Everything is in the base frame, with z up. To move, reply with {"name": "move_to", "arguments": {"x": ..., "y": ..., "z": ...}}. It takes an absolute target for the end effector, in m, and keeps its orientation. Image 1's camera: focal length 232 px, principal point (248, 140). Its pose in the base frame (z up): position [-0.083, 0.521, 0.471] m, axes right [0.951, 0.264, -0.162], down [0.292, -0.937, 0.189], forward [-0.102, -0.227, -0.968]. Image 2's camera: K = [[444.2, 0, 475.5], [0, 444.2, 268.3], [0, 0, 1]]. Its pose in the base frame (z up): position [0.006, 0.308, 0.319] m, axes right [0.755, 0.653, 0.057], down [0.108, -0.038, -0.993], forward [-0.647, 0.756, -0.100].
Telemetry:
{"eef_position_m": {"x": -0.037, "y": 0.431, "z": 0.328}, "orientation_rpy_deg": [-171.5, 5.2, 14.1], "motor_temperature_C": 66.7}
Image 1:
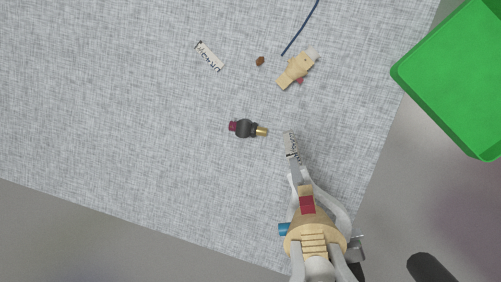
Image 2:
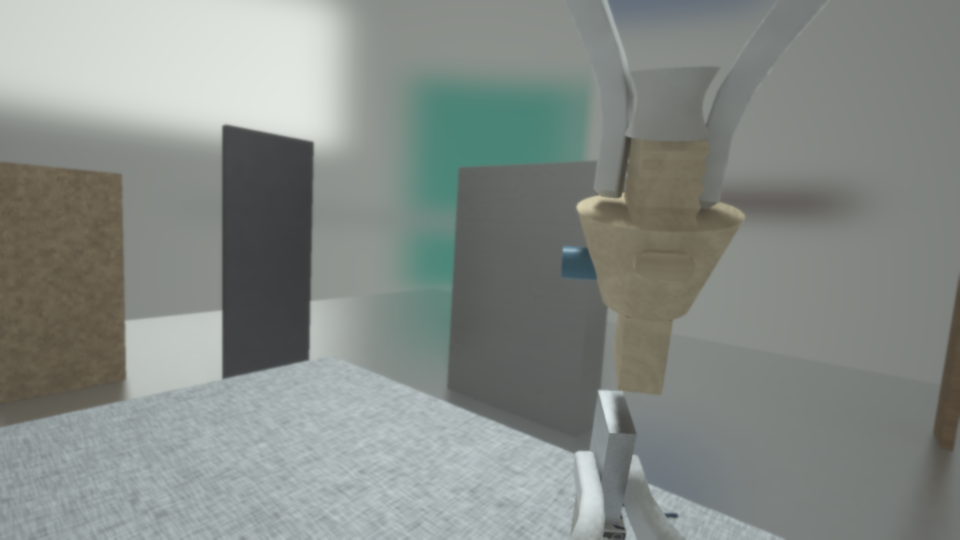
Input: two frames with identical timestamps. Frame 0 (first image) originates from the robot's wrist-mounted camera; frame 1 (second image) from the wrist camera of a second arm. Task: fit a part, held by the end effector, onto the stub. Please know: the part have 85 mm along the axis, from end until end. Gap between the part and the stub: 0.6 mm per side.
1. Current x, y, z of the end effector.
{"x": -0.037, "y": 0.431, "z": 0.328}

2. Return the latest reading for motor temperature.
66.7 C
